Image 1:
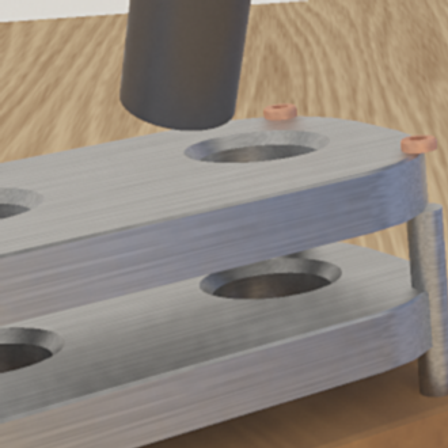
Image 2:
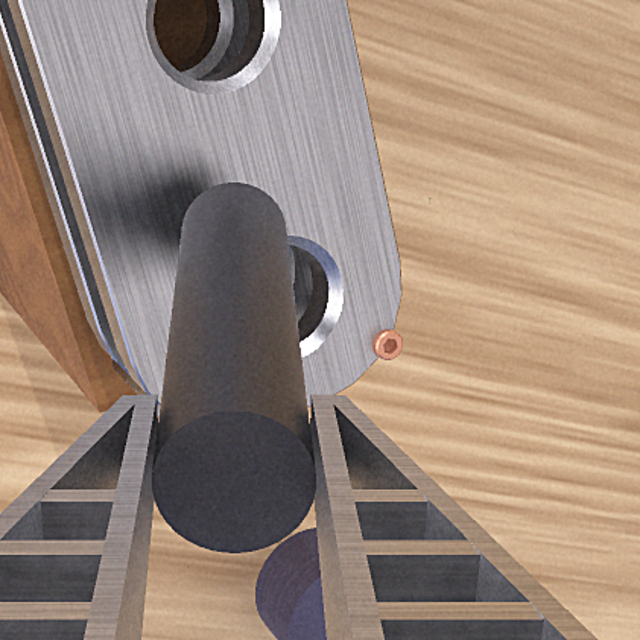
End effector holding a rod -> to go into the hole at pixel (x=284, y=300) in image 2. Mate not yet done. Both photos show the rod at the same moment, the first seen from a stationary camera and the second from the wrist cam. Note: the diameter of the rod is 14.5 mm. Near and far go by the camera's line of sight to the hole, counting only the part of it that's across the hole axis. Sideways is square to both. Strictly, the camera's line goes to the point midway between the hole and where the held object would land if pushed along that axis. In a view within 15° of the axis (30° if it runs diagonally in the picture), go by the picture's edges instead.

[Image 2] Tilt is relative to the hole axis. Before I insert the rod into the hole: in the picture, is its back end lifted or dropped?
Dropped

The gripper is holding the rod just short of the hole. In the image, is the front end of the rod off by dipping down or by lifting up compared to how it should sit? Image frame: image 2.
up

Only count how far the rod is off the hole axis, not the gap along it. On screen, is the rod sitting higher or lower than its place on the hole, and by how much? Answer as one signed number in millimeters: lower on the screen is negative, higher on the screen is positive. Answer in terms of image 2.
+5 mm

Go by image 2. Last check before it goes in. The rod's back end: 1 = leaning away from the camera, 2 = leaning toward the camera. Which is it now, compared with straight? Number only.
2

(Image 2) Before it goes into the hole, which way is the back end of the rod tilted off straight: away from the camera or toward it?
The back end is tilted 14° toward the camera.

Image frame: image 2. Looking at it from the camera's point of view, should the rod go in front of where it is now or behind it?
behind

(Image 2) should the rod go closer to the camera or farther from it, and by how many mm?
farther from the camera, 16 mm
